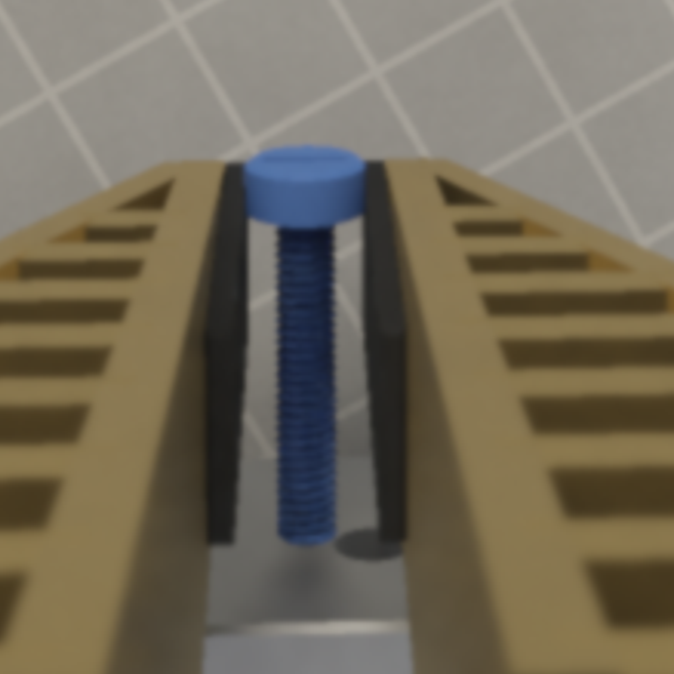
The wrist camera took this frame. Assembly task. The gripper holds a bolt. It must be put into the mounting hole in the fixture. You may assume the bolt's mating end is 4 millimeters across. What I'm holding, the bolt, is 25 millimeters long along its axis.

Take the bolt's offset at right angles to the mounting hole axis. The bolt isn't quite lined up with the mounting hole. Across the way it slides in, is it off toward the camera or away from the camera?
toward
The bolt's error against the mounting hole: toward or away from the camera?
Toward
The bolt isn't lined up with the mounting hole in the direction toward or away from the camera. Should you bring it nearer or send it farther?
Farther
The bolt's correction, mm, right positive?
4.3 mm
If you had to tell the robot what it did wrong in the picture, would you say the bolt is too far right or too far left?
I'd say it's too far left.
